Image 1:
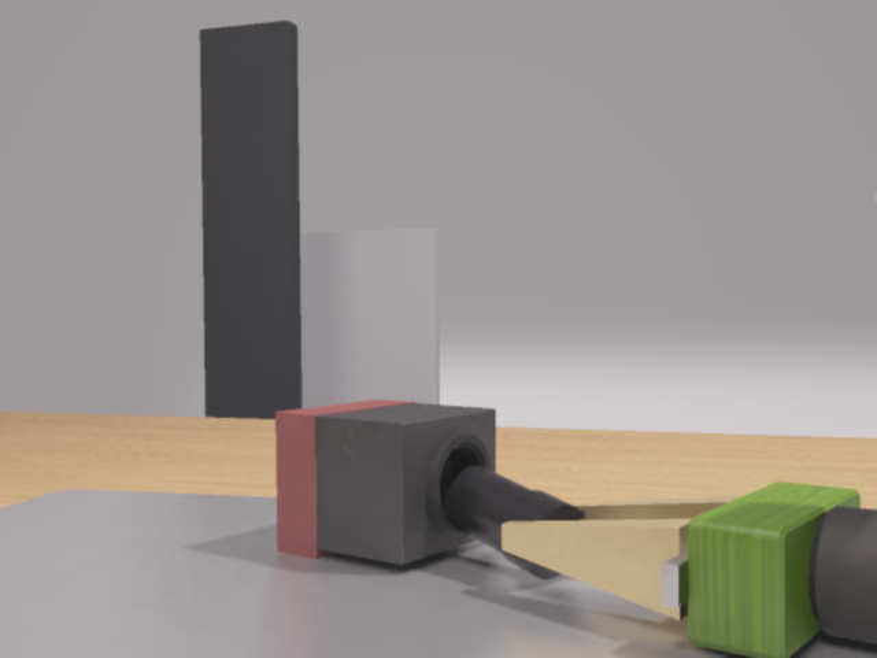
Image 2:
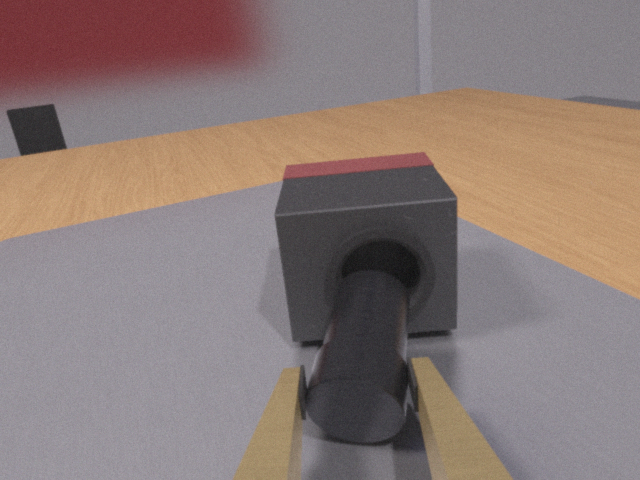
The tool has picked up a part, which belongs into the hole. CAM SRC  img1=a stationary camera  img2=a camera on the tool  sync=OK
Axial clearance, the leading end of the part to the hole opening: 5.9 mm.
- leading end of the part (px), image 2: (372, 299)
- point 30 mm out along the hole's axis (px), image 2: (389, 320)
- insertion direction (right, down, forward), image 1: [-0.80, -0.01, 0.60]
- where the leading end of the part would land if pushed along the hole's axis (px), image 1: (459, 495)
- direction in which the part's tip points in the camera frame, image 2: [0.19, -0.58, 0.79]
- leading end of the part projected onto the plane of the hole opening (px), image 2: (371, 291)
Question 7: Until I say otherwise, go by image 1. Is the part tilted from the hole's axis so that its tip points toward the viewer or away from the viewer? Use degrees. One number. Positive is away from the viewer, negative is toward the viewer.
9
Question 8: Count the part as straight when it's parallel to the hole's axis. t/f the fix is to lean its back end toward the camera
false
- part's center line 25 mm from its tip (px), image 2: (364, 347)
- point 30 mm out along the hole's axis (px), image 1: (522, 490)
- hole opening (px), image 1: (464, 483)
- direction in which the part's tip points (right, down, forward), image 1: [-0.64, -0.22, 0.74]
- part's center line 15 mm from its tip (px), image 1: (493, 509)
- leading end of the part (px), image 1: (470, 497)
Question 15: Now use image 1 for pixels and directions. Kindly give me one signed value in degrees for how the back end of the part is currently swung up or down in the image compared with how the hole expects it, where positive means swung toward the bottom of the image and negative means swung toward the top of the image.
+14°
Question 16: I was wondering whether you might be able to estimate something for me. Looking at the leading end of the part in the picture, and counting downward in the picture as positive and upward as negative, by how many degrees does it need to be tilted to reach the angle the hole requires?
+14°
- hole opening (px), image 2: (380, 279)
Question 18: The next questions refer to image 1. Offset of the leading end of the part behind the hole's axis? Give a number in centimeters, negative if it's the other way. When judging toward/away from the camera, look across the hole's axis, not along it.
-0.3
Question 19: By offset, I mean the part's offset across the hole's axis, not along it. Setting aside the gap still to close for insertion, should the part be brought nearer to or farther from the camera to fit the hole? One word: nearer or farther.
farther
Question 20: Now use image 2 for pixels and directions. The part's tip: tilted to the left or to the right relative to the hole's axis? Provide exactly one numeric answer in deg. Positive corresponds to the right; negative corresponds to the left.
13
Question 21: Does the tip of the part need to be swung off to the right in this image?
No.
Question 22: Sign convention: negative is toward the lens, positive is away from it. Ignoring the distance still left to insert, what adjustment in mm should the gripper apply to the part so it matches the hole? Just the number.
-4
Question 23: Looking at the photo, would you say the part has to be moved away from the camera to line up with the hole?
No
